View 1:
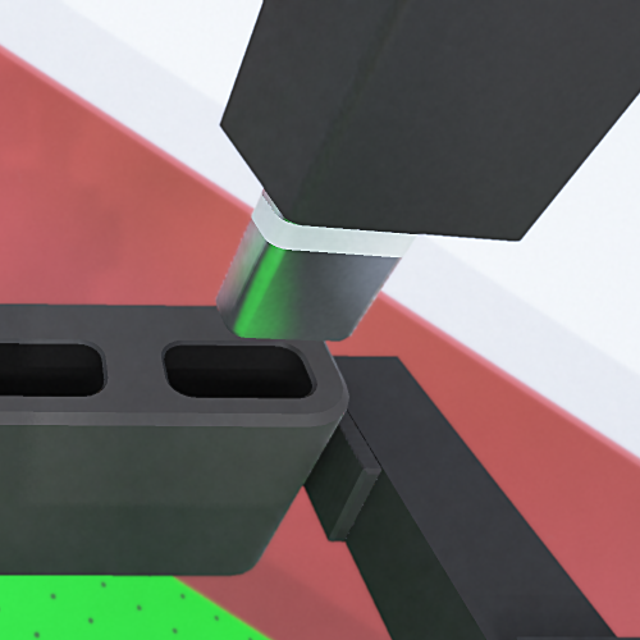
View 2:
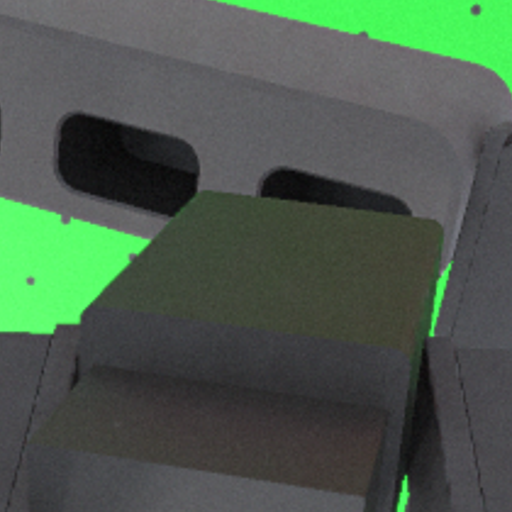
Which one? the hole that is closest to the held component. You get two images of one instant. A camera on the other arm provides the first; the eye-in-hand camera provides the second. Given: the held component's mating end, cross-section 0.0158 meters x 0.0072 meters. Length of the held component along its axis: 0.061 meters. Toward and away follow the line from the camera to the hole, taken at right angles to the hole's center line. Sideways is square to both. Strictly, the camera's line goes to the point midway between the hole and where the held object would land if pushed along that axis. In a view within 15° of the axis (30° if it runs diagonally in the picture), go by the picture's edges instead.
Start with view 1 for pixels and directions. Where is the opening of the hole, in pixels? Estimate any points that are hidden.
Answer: (237, 368)
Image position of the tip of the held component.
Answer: (280, 320)
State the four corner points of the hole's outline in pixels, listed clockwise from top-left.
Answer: (161, 342), (297, 343), (320, 396), (172, 395)
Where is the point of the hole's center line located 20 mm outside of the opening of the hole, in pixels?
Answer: (286, 230)
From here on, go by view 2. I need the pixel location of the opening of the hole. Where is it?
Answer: (331, 223)
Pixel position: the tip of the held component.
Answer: (338, 249)
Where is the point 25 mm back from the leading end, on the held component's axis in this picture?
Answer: (295, 334)
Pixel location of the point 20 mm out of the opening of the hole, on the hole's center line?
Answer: (274, 277)
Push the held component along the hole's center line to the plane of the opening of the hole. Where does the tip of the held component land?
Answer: (357, 229)
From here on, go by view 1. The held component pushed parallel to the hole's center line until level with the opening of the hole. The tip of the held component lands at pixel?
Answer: (262, 367)
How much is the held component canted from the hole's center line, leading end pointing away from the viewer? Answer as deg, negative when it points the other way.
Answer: -4
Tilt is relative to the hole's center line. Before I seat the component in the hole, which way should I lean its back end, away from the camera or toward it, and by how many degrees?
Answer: Toward the camera, by 4 degrees.
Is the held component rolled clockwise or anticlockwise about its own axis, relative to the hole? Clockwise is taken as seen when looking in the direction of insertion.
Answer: Anticlockwise
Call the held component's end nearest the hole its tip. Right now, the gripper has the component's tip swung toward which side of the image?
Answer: Left
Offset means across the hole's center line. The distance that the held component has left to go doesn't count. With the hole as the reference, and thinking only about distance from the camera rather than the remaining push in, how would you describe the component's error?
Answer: Further from the camera than the target
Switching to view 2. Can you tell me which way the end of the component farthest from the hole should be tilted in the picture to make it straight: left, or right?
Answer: Left
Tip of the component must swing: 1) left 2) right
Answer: 2
